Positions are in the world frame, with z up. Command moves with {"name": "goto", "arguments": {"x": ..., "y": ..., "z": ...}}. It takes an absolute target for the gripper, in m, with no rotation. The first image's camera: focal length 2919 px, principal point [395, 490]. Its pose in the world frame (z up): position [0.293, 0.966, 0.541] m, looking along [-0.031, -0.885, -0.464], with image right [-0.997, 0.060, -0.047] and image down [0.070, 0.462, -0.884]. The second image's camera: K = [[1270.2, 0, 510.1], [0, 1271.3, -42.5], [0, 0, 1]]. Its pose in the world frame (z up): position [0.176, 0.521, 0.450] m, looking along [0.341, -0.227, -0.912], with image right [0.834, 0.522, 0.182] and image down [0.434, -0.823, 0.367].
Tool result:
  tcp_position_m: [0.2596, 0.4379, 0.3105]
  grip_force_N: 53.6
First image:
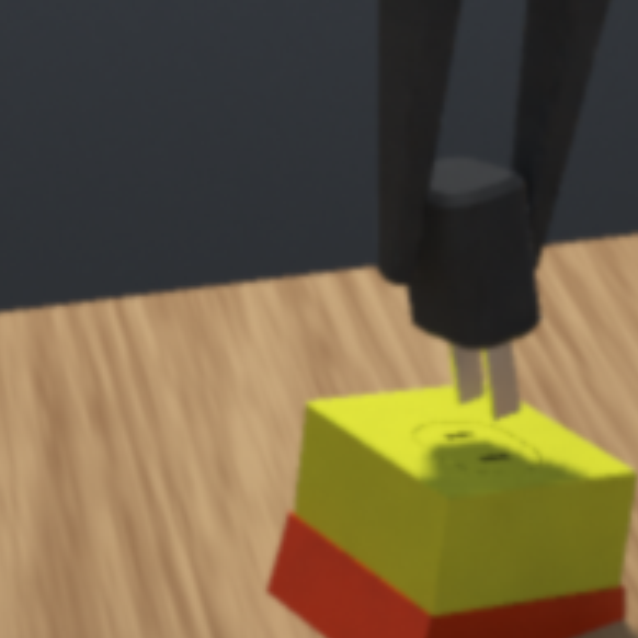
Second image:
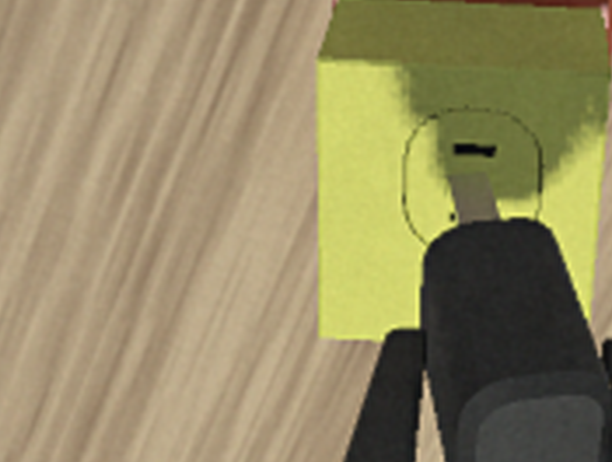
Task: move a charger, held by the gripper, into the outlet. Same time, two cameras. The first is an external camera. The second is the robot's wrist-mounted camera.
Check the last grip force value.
53.6 N

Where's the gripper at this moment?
[0.2596, 0.4379, 0.3105]
